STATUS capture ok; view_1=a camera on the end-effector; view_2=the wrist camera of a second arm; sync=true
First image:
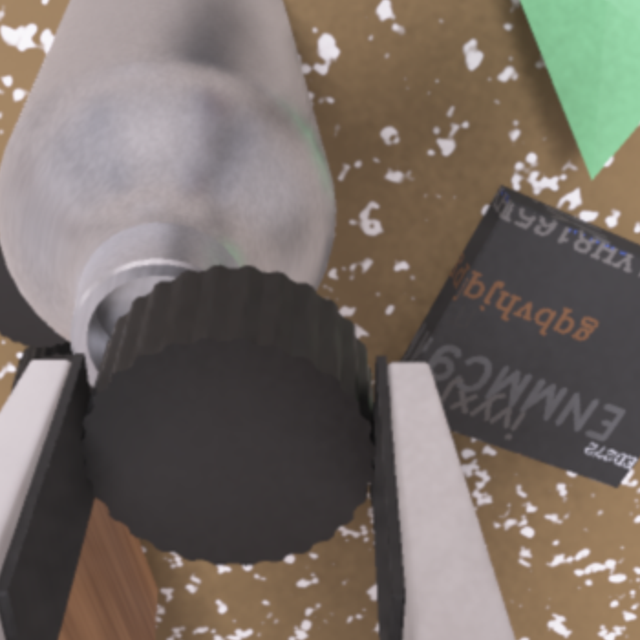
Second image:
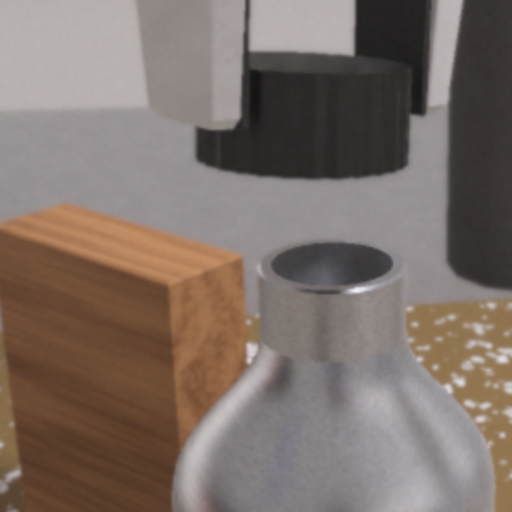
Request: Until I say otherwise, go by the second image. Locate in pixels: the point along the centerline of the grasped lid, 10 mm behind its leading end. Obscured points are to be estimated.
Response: (304, 74)
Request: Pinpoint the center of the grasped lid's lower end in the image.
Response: (303, 159)
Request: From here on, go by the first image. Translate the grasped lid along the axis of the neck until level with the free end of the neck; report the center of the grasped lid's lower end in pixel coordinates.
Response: (233, 299)
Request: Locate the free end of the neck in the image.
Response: (161, 342)
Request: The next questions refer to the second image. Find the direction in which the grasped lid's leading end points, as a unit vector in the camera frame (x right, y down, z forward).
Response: [-0.06, 0.97, 0.26]
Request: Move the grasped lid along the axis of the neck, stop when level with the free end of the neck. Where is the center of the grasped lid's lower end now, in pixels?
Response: (306, 288)
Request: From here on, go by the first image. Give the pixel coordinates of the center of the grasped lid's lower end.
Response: (237, 382)
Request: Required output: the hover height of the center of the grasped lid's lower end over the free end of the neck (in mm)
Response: 17 mm
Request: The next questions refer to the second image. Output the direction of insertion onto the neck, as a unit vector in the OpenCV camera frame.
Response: [-0.03, 0.93, 0.36]
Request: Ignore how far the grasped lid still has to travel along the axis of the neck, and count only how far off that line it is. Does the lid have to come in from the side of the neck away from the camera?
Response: No
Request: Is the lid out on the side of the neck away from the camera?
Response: No
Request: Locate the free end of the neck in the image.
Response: (332, 263)
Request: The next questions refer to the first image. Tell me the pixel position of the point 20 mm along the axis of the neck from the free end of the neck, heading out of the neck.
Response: (154, 450)
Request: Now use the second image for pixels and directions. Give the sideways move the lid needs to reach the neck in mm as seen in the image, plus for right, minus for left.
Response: +3 mm
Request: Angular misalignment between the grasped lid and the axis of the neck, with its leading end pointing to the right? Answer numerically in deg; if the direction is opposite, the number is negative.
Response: -2.4
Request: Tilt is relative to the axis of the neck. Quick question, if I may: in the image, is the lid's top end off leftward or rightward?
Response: It is off 2.4° rightward.
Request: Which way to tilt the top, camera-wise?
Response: Toward the camera.
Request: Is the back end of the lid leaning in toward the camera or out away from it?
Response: away
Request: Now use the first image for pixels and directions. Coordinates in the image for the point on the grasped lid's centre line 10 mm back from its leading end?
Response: (230, 450)
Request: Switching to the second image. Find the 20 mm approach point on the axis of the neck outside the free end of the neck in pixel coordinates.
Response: (329, 113)
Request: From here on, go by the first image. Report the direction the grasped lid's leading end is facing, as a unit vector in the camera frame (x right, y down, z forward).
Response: [0.01, -0.59, 0.80]
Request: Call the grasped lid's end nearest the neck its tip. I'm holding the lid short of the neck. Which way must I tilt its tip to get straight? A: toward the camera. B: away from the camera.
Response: B
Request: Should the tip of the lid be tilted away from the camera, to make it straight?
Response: Yes
